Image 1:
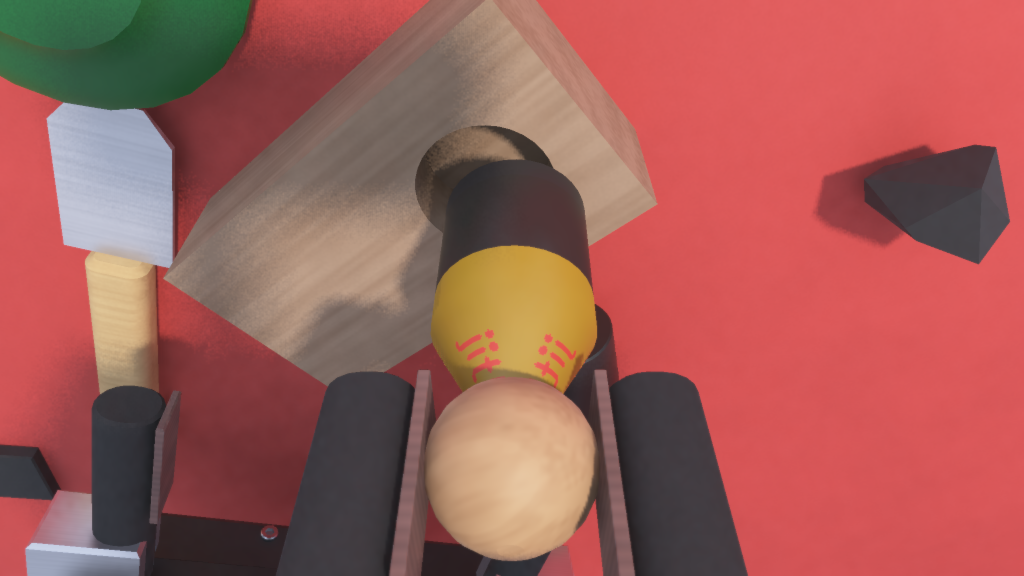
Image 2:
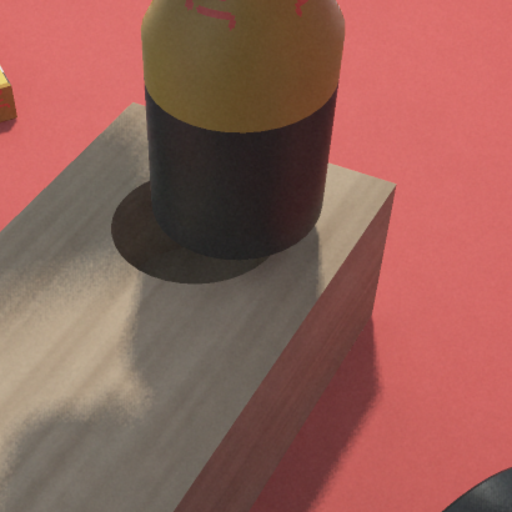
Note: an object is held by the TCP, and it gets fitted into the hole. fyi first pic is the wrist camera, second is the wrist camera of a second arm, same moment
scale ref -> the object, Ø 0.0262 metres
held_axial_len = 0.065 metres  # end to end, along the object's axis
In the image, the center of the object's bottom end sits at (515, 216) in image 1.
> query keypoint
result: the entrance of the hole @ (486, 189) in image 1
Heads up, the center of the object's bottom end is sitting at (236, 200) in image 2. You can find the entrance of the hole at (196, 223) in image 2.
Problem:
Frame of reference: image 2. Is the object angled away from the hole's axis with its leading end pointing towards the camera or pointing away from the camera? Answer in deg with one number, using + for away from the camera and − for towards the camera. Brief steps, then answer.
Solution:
If it were straight, the object would be seen about 50° from end-on
It's seen about 47° from end-on
Its rear end leans 50 - 47 = 3° towards the camera, so its leading end points away from the camera
So: 3
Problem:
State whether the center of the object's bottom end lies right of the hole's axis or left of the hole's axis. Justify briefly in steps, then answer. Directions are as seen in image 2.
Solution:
Leading end at (236, 200), hole at (196, 223)
Gap along the axis ≈ 5.0 mm
Pushed straight in, it lands at (235, 225)
Its miss has a component of 39.3 px right
Scale that way ≈ 6.32 px/mm
Offset = 39.3 / 6.32 = 6.2 mm
So: right
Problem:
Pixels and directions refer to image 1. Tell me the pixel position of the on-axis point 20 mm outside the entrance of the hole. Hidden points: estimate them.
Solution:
(483, 254)
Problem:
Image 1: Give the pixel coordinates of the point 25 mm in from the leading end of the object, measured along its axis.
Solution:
(514, 311)
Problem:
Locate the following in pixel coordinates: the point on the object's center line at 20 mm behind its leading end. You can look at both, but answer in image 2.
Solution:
(240, 92)
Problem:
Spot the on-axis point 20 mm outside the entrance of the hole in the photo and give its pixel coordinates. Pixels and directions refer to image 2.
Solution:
(194, 116)
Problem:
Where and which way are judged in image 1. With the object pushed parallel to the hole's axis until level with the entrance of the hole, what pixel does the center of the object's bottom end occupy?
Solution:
(515, 201)
